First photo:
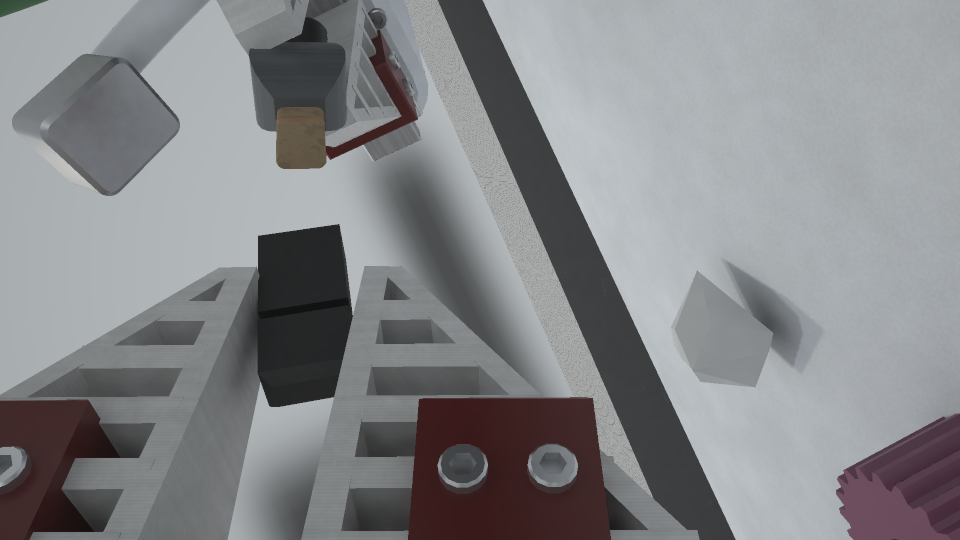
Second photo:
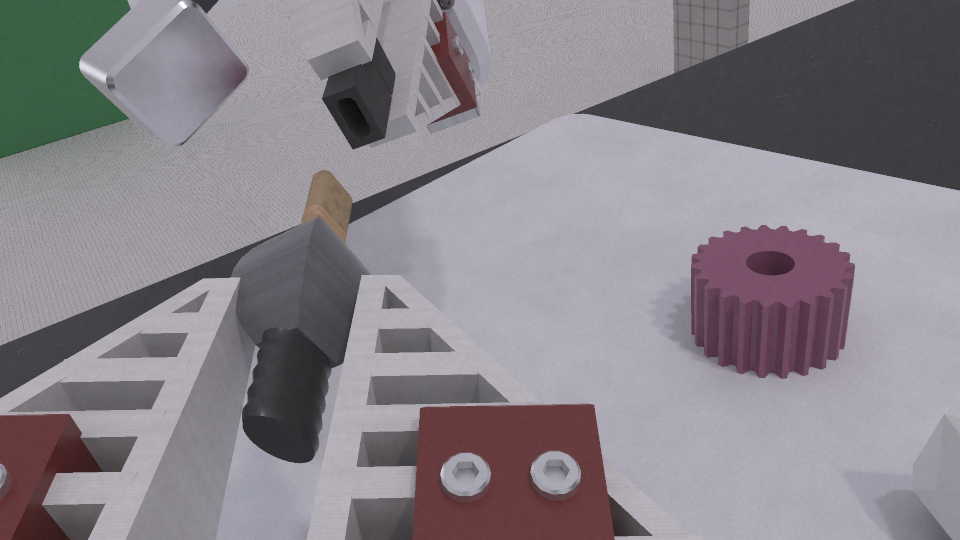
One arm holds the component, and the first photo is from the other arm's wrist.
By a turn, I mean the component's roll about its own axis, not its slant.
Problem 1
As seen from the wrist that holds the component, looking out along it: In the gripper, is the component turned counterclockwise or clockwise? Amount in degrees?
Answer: 28° counterclockwise
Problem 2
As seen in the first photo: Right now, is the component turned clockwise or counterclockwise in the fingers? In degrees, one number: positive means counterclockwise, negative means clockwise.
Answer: -28
